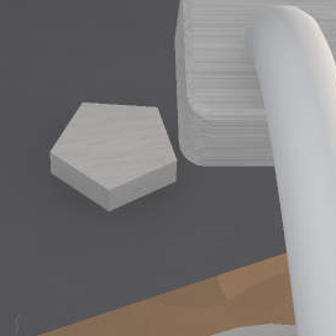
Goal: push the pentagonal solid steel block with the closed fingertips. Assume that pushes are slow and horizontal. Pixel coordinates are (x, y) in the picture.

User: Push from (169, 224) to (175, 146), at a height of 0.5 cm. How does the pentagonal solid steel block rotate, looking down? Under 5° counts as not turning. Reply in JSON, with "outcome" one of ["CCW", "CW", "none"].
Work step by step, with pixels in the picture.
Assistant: In the picture, it goes mostly up.
The center of mass is at (115, 152).
The push's line passes right of the center of mass.
Pushing up, right of the center of mass, turns it counterclockwise.
Answer: {"outcome": "CCW"}
